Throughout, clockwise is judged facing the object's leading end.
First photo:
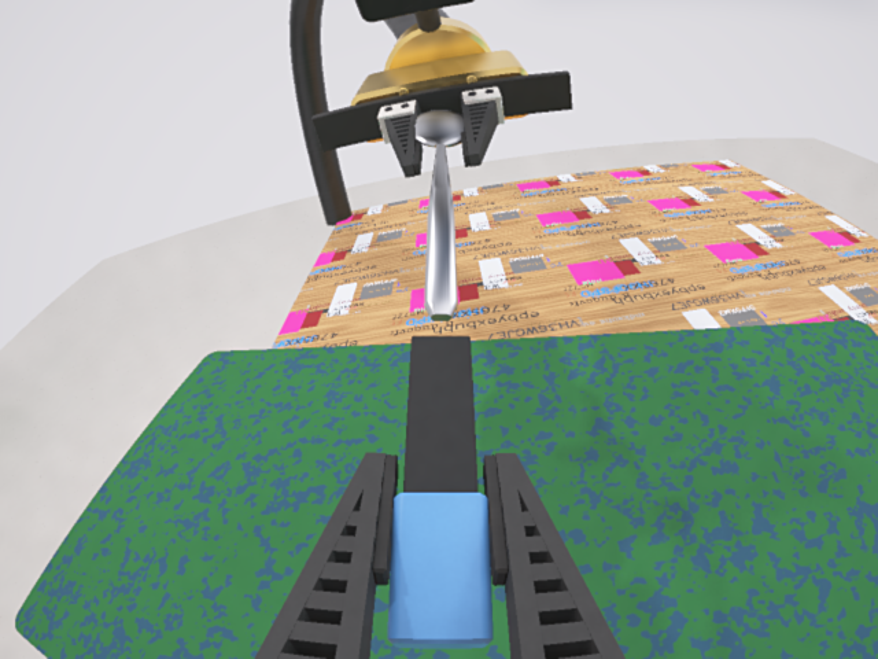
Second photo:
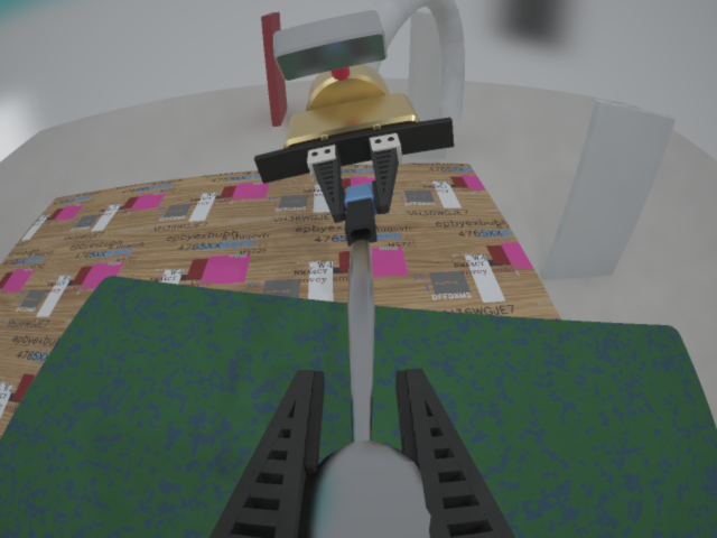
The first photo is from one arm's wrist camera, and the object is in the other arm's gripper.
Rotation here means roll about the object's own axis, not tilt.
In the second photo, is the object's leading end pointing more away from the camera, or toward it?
away

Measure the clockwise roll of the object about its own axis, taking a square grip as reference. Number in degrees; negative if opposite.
10.8
